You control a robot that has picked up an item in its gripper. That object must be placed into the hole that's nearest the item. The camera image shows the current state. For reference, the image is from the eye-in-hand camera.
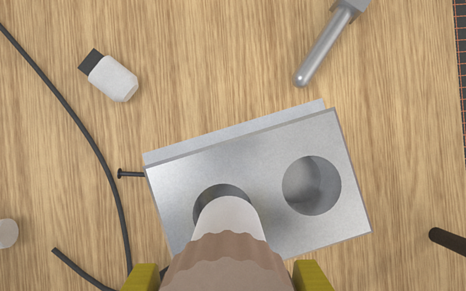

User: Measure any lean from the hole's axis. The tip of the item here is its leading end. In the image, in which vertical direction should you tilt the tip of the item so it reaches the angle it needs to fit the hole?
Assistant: Down

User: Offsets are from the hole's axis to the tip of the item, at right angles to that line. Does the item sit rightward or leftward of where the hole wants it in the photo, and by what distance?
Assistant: Rightward, 2.2 mm

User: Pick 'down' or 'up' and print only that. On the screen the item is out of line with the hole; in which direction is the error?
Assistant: down

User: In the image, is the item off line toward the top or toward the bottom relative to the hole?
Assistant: Toward the bottom
